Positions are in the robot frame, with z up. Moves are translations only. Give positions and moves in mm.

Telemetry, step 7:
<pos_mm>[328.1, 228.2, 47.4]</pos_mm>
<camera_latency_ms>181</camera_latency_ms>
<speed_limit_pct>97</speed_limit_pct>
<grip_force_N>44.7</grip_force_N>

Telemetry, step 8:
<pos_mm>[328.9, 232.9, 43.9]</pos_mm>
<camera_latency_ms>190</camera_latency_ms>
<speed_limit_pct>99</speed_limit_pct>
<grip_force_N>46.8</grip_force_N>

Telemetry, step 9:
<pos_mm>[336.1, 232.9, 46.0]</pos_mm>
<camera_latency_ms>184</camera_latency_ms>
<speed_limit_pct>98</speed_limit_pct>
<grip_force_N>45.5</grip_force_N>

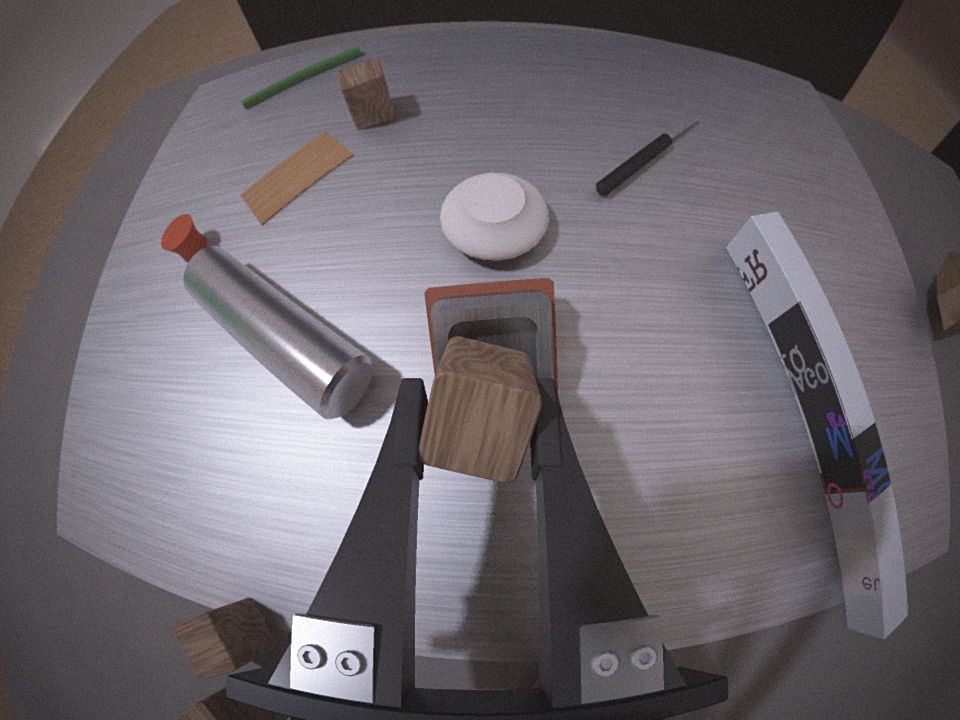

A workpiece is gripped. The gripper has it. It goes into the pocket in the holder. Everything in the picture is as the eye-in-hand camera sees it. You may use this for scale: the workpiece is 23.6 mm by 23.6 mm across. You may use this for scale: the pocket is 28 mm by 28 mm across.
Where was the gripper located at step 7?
[328.1, 228.2, 47.4]

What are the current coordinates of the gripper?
[336.1, 232.9, 46.0]

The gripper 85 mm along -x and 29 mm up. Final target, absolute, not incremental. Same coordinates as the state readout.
[251.1, 232.9, 75.0]

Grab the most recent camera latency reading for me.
184 ms
